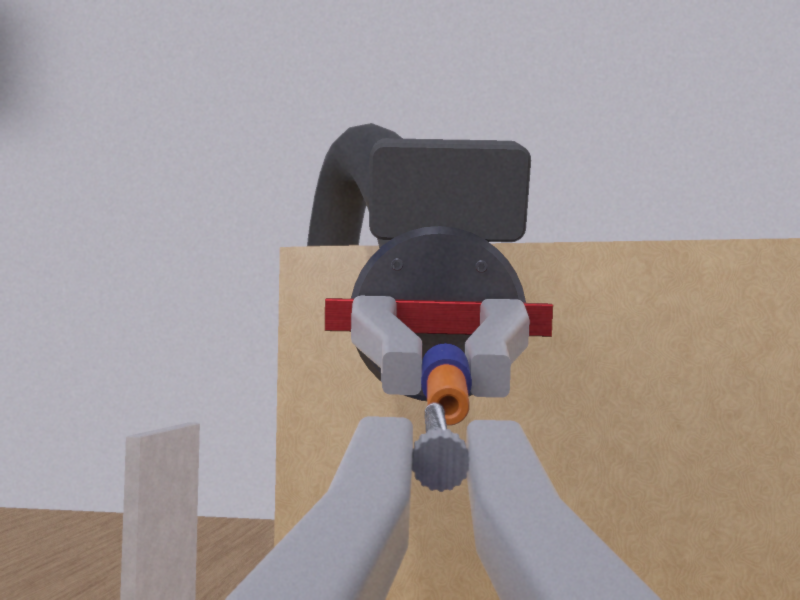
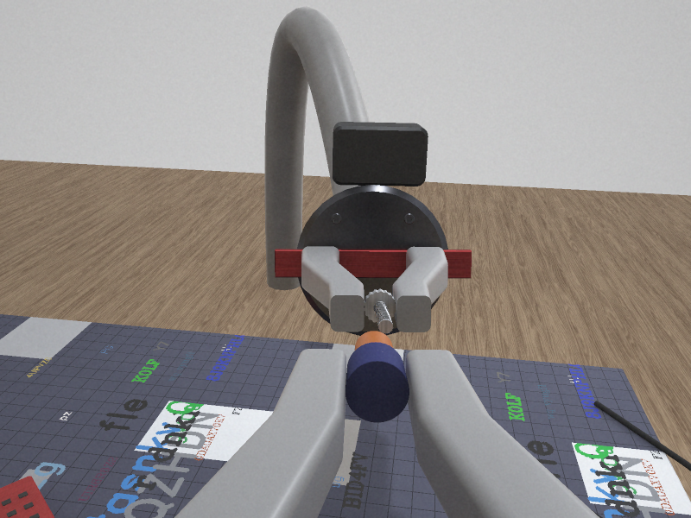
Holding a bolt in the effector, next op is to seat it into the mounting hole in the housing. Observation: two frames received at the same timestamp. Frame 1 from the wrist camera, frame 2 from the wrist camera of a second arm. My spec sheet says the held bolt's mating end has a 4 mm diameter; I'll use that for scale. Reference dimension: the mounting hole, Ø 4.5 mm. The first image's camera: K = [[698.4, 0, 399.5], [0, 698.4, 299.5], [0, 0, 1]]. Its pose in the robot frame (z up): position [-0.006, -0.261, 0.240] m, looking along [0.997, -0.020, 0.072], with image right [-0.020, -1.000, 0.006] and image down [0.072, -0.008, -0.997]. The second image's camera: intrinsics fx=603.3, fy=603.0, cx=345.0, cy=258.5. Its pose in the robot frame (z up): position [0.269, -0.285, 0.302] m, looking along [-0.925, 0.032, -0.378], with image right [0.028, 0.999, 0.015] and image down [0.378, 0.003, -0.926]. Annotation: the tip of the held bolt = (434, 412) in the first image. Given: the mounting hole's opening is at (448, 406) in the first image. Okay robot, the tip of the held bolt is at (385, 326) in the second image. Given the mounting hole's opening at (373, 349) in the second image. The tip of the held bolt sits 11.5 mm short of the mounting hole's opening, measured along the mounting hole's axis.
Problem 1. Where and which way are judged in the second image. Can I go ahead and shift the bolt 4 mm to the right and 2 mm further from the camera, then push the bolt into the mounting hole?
No. That move goes the wrong way. Shift the bolt 4 mm to the left and 2 mm further from the camera. Then guide it straight in.

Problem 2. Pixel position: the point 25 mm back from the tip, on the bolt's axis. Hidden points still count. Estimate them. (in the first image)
(440, 463)

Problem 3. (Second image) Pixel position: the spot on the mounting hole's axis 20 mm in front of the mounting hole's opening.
(372, 329)

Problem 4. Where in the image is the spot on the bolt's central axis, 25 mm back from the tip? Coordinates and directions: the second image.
(379, 305)

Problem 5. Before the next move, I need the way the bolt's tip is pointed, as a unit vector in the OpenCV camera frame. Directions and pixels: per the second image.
[0.01, 0.14, -0.99]

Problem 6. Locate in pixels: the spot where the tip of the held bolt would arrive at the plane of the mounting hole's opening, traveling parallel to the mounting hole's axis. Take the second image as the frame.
(387, 337)

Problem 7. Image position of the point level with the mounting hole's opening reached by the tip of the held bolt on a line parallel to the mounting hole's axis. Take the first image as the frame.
(433, 393)

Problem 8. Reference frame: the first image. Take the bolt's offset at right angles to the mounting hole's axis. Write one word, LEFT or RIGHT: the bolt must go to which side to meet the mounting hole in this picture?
RIGHT

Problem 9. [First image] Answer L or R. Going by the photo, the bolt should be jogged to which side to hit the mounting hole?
R

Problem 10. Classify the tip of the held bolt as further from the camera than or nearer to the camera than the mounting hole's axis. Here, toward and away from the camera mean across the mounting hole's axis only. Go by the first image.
nearer

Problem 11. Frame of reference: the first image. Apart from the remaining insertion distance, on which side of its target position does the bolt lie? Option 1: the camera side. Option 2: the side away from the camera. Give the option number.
1
